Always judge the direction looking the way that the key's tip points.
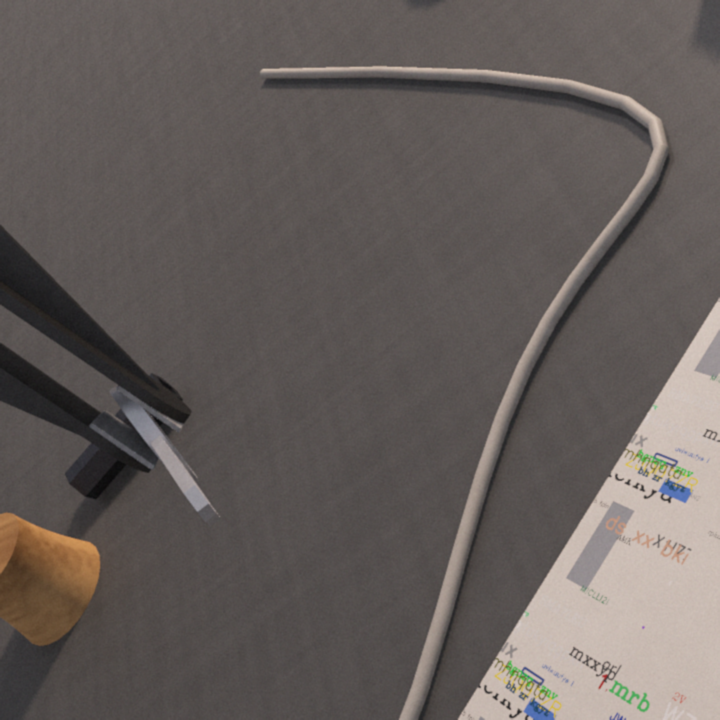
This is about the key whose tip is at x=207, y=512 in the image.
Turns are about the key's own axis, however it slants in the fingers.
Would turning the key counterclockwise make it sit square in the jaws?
no
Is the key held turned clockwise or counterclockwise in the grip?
counterclockwise
